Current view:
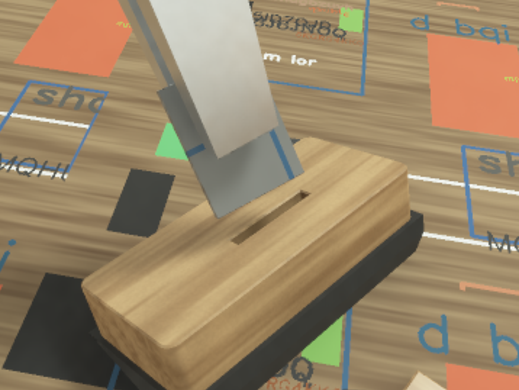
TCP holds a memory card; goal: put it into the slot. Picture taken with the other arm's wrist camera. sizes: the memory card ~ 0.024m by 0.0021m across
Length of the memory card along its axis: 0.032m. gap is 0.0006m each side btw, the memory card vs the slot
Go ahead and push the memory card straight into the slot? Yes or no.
No. Tilt the memory card's back end 12.0° right and 16.6° towards the camera, pivoting on its leading end. Twist it 15.9° counterclockwise, as seen from its back end. Shift the memory card 1.3 mm right and 4.3 mm away from the camera. Then slide it straight in.
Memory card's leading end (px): [260, 195]
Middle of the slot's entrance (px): [270, 215]
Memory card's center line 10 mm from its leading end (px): [243, 157]
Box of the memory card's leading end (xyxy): [215, 172, 304, 219]
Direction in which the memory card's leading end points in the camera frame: [0.41, 0.88, 0.24]
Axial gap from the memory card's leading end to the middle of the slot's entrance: 9.1 mm
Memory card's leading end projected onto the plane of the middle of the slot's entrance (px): [267, 226]
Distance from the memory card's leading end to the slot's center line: 4.5 mm
